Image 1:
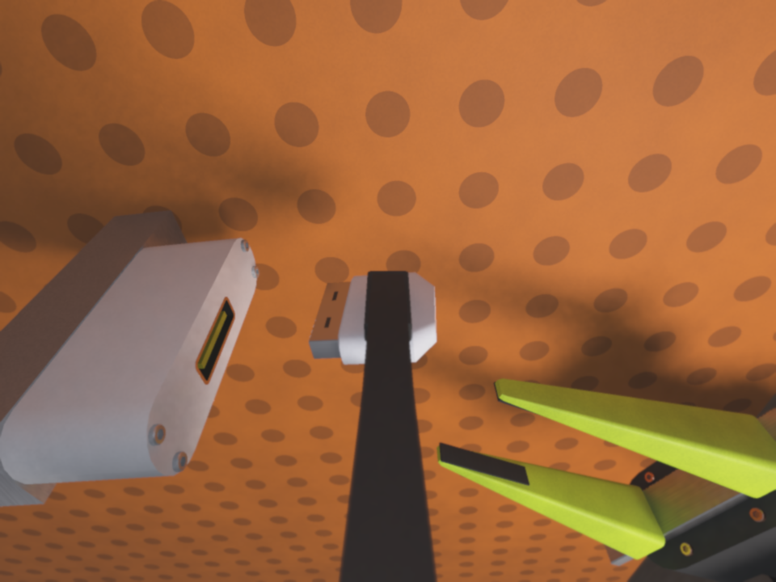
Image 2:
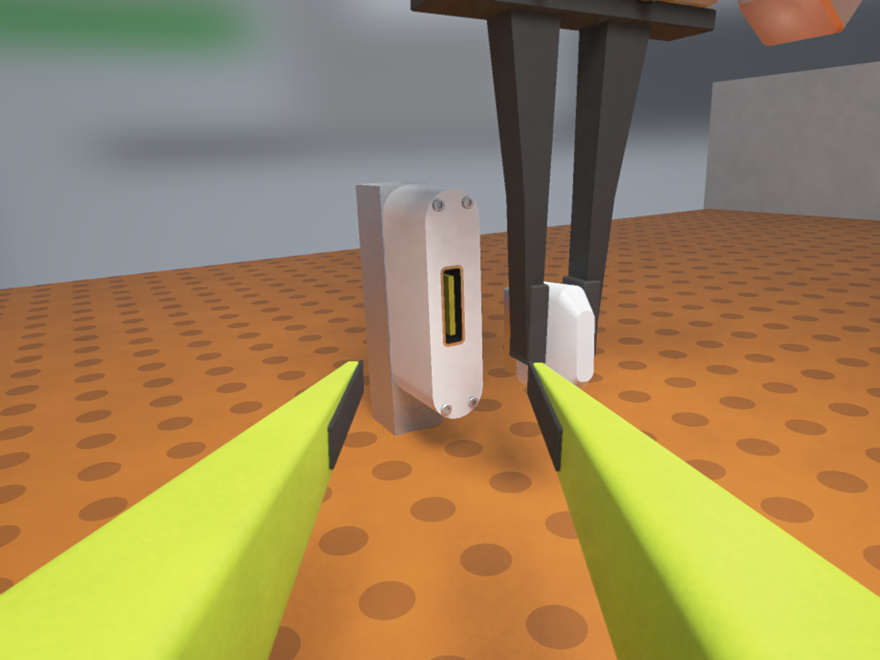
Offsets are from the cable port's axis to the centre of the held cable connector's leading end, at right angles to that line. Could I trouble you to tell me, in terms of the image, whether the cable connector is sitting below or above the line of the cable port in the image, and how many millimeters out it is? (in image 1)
Above, 3.4 mm
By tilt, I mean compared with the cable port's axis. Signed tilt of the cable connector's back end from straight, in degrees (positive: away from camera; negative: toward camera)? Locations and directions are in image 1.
-4°
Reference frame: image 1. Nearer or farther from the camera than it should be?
nearer
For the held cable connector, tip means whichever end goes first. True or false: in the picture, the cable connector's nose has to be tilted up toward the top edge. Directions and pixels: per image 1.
False
